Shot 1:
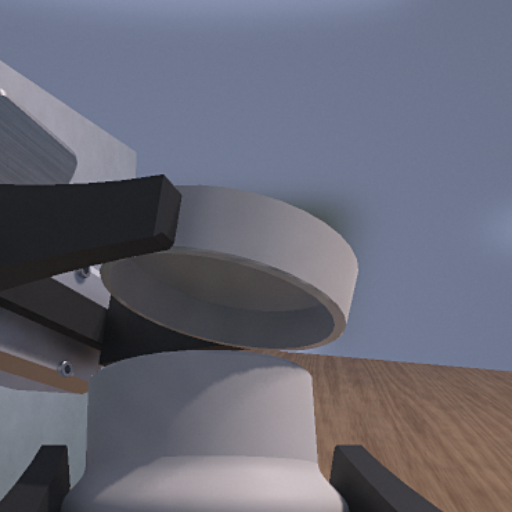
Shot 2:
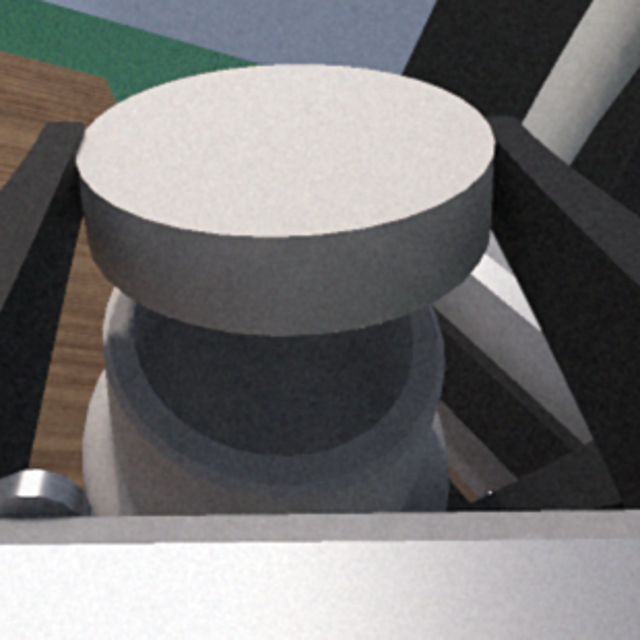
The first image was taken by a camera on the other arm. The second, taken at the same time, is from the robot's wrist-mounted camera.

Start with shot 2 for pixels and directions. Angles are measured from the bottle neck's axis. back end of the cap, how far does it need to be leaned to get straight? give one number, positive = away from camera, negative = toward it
-14°
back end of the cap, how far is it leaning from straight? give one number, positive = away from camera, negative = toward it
+14°
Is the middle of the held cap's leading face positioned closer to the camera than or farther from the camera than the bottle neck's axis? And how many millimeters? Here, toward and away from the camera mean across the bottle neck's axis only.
farther, 5 mm
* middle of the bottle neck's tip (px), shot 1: [197, 382]
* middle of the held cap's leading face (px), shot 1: [217, 309]
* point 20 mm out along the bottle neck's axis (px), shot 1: [196, 291]
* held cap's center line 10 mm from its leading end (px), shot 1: [229, 263]
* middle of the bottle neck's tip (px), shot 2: [271, 318]
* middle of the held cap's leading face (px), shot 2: [283, 208]
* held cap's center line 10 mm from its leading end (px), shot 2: [279, 136]
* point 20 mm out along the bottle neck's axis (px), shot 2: [280, 206]
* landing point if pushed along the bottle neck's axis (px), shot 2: [277, 285]
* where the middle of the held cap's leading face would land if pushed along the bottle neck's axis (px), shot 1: [219, 377]
